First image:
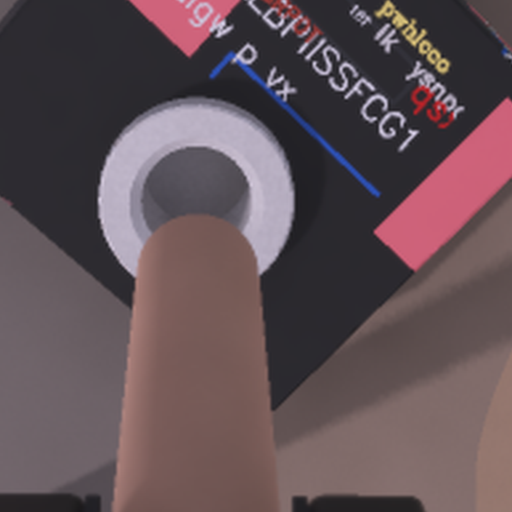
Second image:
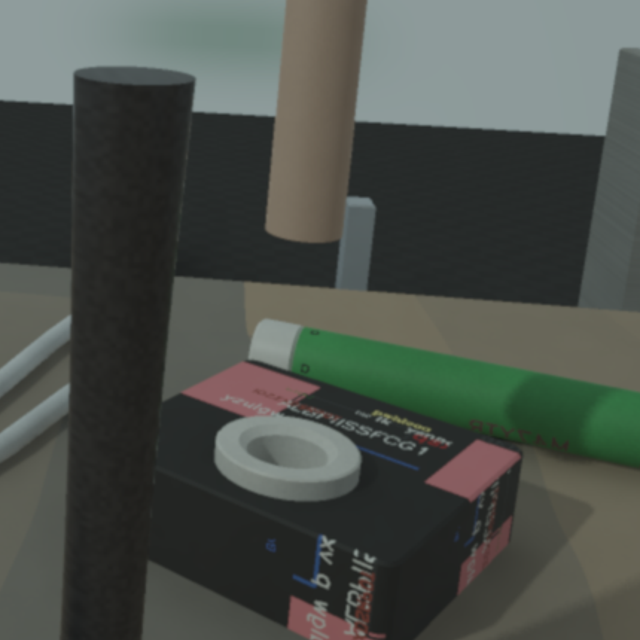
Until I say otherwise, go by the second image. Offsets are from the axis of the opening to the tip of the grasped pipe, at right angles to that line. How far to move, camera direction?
4 mm toward the camera.
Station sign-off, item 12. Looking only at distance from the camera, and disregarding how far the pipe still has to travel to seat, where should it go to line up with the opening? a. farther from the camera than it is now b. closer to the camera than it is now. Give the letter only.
b
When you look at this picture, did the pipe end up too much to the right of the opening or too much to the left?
left
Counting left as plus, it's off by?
1 mm
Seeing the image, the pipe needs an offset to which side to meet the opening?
The right
